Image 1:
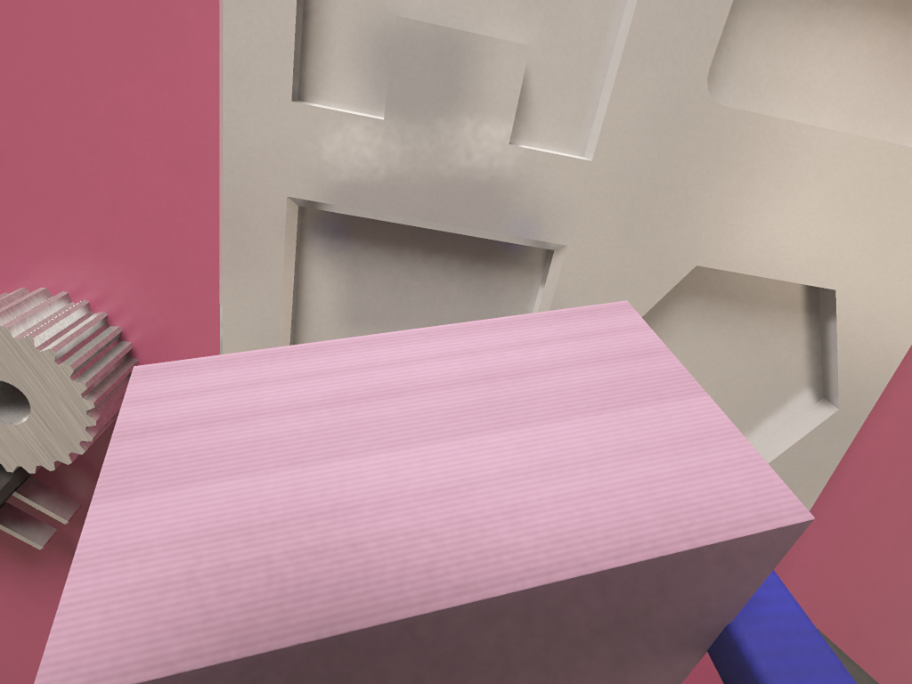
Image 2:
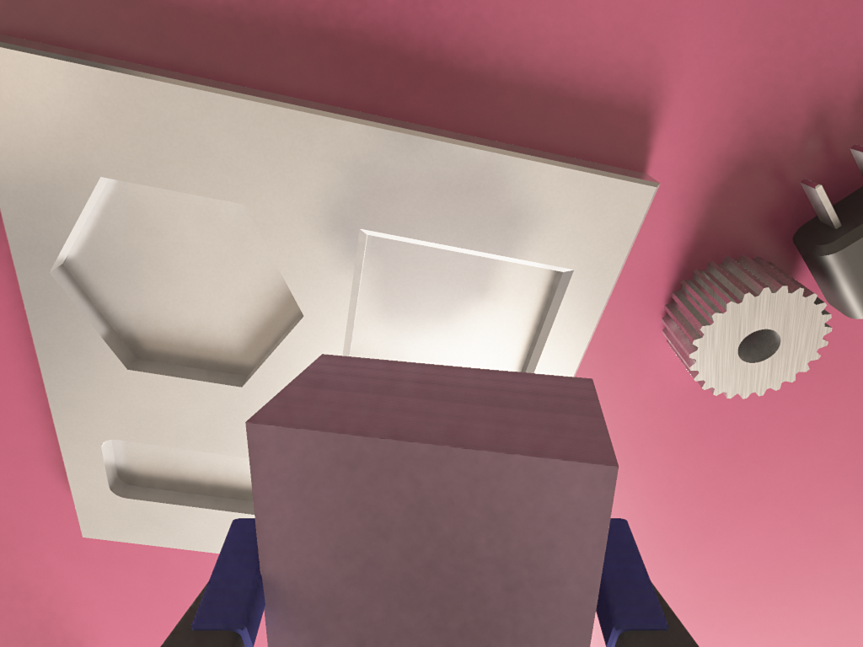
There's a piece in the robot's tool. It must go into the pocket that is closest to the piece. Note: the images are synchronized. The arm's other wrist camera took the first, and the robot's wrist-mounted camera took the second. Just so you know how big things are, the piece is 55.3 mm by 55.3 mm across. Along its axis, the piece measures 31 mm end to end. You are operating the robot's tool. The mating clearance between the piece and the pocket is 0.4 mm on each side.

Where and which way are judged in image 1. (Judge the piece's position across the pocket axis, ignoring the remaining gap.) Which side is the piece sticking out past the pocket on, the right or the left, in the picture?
right
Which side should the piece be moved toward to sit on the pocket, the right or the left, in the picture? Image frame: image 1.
left
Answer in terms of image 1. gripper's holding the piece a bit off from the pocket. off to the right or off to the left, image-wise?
to the right
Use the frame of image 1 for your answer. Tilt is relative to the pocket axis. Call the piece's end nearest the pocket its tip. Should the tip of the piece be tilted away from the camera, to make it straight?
Yes
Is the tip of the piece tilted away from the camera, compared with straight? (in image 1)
No
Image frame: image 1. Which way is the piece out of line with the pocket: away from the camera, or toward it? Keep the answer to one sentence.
It is out of line toward the camera.
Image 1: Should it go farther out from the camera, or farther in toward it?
Farther out from the camera, 3.8 mm.
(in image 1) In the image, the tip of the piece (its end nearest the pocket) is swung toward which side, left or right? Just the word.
left
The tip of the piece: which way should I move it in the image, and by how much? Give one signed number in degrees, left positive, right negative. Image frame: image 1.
-11.8°
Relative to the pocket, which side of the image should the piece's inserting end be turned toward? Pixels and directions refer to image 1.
Right
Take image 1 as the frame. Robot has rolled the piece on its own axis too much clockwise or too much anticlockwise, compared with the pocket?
anticlockwise
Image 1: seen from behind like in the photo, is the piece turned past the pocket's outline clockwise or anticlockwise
anticlockwise
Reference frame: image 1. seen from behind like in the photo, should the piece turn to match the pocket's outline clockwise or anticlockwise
clockwise
